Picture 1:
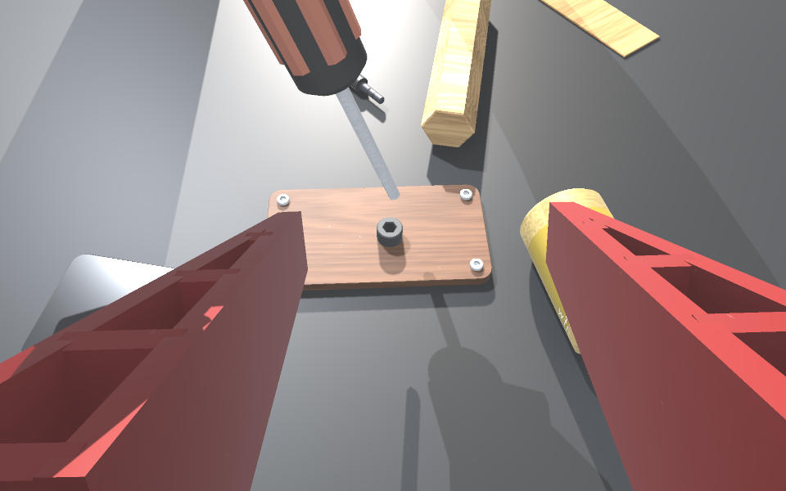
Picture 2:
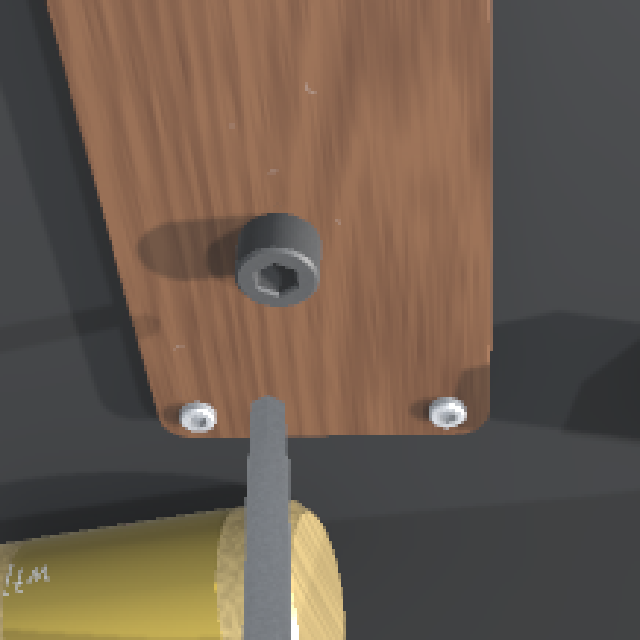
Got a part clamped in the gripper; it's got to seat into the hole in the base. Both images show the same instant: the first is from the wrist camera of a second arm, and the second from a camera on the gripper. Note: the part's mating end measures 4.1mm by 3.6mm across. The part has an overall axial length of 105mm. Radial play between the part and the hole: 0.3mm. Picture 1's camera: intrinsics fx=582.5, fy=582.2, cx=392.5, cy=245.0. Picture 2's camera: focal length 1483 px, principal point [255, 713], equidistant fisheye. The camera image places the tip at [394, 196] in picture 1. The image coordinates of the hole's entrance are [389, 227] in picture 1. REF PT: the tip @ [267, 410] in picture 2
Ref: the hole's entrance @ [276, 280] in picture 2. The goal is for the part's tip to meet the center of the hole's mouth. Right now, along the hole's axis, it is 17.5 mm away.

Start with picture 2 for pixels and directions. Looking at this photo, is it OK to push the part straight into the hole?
Not yet. Tilt the part's tail end 2 degrees left and 20 degrees to the far side, pivoting on its tip. Roll it 6 degrees counterclockwise, as seen from its tail end. Shift the part 1.5 mm to the near side. Then push it straight in.
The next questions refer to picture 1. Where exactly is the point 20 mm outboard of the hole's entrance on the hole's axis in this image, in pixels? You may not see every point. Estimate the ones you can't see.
[390, 191]
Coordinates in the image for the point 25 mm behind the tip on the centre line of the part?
[367, 142]
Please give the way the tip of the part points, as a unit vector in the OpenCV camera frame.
[0.33, 0.59, 0.74]
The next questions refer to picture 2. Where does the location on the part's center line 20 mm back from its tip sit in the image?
[267, 520]
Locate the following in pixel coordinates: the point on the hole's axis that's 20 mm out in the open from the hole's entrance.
[265, 419]
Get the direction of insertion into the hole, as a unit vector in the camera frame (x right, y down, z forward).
[0.07, -0.89, 0.46]
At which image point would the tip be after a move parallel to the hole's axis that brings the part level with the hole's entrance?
[277, 289]
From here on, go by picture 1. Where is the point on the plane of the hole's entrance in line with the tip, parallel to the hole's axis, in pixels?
[394, 227]
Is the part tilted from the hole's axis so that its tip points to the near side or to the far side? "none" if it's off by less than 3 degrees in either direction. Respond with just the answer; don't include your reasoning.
near side
